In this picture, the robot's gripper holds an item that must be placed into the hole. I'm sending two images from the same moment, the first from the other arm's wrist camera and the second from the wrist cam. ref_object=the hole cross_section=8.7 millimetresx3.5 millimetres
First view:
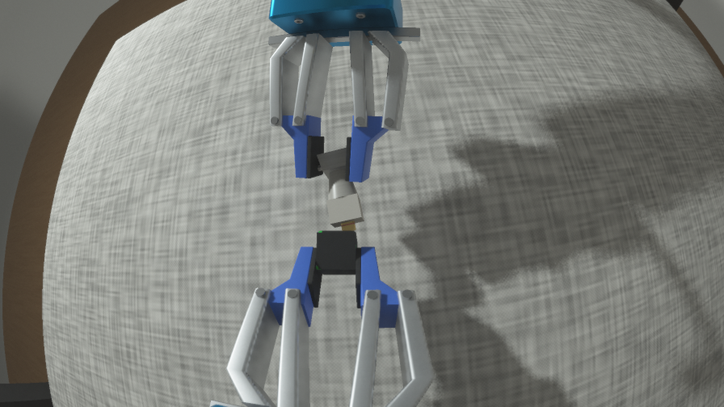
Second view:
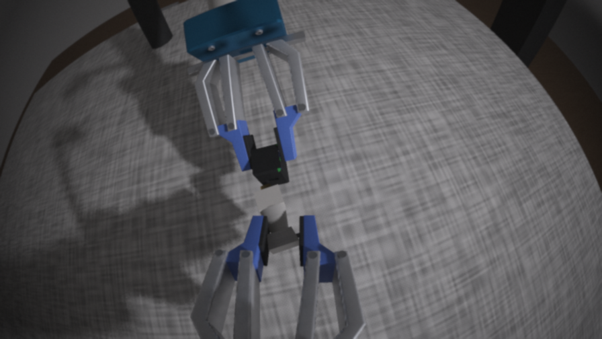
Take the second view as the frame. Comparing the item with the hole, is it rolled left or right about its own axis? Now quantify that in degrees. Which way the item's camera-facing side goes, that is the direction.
Can't tell exactly from this view: somewhere between 26 degrees left and 15 degrees right. I'd look again from closer, or from another side.
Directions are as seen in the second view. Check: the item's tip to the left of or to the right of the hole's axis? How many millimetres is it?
left, 6 mm
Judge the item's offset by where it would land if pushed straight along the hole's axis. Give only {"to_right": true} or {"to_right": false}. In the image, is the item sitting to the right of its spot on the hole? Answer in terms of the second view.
{"to_right": false}
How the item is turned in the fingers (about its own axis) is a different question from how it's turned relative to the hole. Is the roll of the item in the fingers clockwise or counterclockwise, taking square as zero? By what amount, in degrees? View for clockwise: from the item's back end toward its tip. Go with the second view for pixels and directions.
Unclear from this view: somewhere between 24 degrees clockwise and 17 degrees counterclockwise. I'd look again from closer, or from another side.
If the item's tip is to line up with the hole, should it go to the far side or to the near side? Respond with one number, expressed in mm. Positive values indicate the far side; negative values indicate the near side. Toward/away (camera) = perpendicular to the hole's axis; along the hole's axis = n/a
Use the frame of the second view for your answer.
-2
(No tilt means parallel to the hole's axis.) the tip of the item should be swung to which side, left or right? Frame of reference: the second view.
right
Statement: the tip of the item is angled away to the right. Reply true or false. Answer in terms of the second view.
false
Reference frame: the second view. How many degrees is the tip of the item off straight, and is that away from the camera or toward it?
5°, away from the camera
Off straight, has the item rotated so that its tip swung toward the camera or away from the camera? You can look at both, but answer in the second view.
Away from the camera
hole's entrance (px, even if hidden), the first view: (338, 236)
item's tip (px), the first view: (349, 231)
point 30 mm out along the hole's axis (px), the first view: (339, 185)
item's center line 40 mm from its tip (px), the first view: (337, 166)
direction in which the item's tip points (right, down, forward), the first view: [0.19, 0.94, -0.29]
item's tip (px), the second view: (265, 185)
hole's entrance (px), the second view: (272, 179)
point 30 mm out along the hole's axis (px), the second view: (278, 221)
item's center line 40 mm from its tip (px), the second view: (282, 238)
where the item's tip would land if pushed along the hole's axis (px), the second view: (264, 181)
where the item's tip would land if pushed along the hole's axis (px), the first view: (349, 236)
